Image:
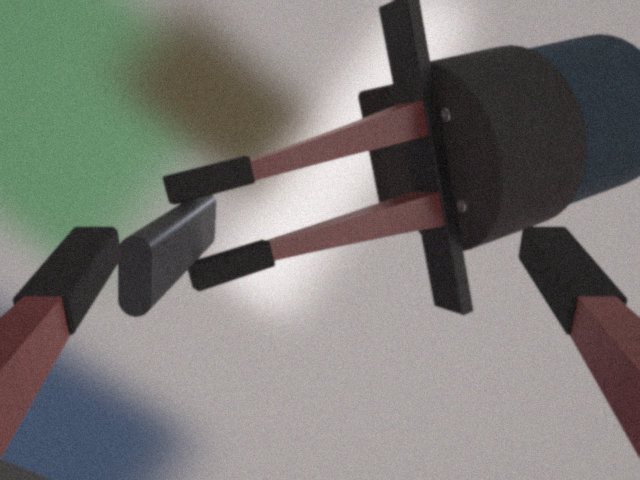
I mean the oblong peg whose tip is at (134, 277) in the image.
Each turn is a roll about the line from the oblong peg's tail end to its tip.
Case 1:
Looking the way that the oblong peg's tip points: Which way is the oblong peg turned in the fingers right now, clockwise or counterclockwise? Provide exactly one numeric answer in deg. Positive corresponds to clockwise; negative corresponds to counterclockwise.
-17
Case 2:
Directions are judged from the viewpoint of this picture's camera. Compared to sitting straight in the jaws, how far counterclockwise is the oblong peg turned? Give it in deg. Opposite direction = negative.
-17
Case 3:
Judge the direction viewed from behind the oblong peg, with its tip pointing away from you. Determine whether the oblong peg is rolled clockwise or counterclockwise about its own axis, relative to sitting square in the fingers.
counterclockwise
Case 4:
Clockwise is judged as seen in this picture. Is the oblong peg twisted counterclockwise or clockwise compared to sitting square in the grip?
clockwise
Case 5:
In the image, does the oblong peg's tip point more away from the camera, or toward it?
toward
